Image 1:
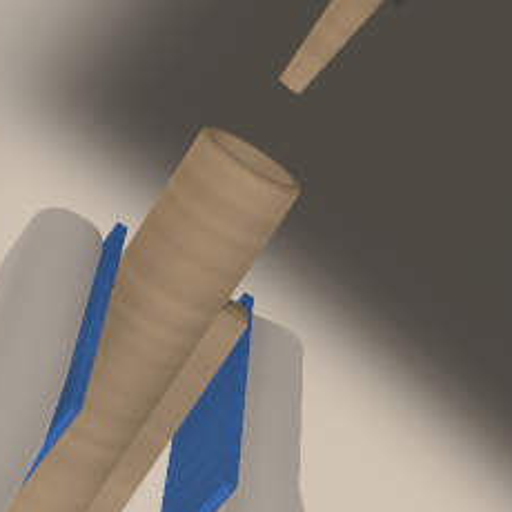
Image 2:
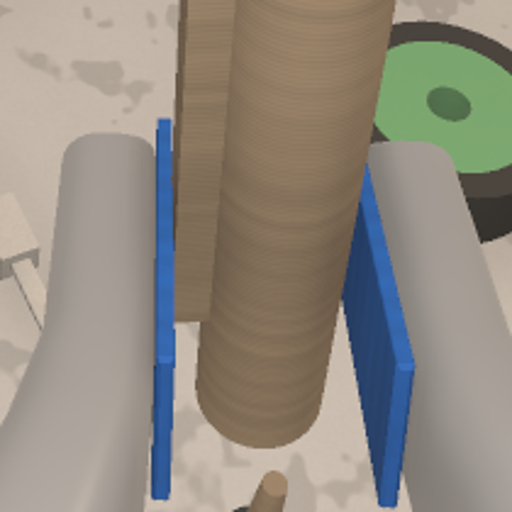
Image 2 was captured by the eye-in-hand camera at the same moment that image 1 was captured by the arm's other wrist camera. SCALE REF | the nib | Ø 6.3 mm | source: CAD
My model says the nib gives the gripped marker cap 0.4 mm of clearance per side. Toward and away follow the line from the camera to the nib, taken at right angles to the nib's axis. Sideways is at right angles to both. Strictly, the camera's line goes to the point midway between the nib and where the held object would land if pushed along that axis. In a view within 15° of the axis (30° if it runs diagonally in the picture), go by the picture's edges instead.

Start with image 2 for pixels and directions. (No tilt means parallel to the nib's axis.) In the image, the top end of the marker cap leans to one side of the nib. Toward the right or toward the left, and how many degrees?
Toward the left, 5°
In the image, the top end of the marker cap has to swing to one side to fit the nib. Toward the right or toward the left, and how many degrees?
Toward the right, 5°
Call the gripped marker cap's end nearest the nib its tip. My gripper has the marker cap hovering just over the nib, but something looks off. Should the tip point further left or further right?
Further left.
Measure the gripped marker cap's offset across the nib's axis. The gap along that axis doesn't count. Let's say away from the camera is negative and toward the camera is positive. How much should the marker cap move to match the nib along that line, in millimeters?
+2 mm
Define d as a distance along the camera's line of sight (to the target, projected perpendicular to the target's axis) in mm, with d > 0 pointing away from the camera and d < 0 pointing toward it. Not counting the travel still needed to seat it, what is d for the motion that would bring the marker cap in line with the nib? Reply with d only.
-2
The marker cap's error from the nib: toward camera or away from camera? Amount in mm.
Away from camera, 2 mm.
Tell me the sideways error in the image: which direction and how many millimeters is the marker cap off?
Left, 3 mm
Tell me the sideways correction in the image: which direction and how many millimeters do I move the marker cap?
Right, 3 mm
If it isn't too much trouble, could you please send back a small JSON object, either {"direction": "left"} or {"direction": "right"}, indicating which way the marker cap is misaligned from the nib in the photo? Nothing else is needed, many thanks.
{"direction": "left"}
